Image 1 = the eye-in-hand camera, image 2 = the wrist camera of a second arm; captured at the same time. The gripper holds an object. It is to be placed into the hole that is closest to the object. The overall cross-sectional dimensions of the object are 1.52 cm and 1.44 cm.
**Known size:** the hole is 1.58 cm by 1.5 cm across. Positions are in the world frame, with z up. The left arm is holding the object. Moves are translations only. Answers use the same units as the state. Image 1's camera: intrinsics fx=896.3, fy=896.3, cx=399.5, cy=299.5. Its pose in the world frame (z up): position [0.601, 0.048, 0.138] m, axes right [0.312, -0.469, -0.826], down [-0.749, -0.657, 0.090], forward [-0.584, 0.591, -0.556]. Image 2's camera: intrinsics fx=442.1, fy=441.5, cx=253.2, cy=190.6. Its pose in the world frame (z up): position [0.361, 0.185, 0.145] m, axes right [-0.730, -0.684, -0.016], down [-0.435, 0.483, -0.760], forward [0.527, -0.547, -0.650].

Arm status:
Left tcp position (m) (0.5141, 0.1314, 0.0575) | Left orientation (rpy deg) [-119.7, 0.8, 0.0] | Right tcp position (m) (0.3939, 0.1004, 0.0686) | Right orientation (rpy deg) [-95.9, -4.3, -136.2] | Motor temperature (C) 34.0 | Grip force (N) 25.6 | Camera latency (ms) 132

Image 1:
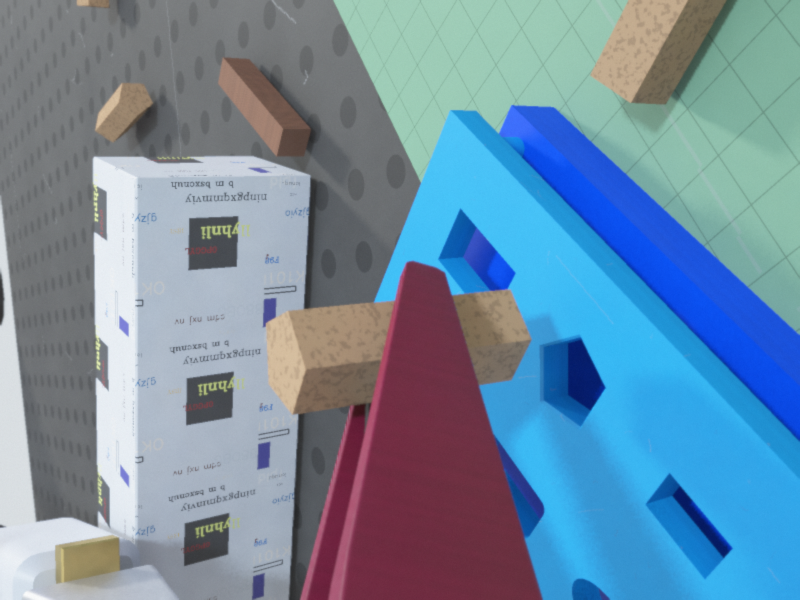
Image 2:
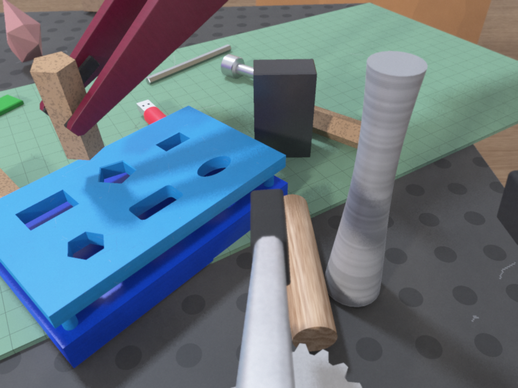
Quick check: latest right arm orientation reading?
[-95.9, -4.3, -136.2]

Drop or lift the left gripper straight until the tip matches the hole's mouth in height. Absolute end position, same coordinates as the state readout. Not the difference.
(0.5141, 0.1314, 0.0445)

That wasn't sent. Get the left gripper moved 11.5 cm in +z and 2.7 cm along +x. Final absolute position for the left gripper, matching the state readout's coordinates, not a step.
(0.5411, 0.1314, 0.1725)
